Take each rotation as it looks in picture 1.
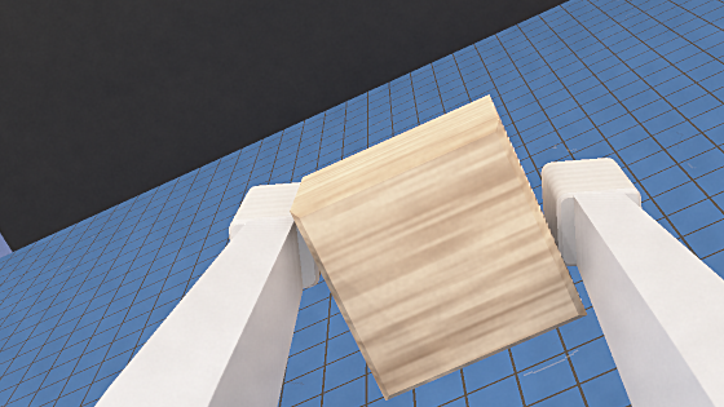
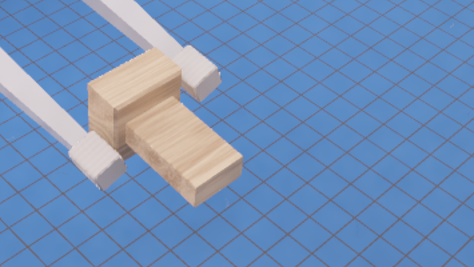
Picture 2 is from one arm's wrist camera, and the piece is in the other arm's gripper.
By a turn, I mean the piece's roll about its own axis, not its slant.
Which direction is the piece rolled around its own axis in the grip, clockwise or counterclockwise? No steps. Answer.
Counterclockwise
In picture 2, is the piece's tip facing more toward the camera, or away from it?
Toward
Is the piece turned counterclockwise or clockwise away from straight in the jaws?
Counterclockwise
